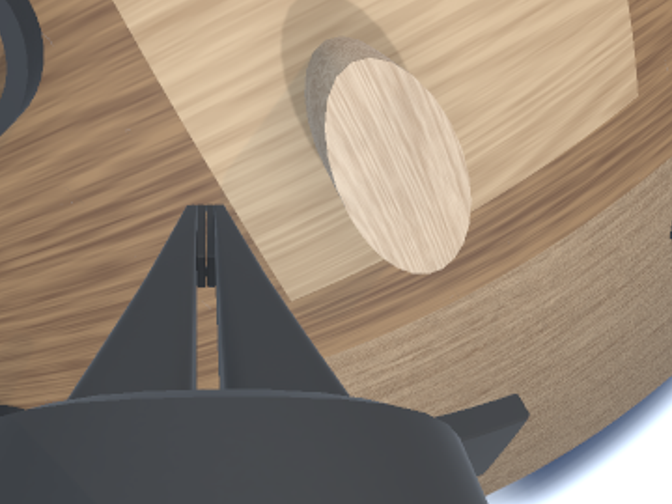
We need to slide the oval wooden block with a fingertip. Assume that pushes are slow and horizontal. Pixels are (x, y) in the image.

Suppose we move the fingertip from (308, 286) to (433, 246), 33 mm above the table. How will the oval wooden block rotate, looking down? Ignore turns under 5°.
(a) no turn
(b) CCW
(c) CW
b
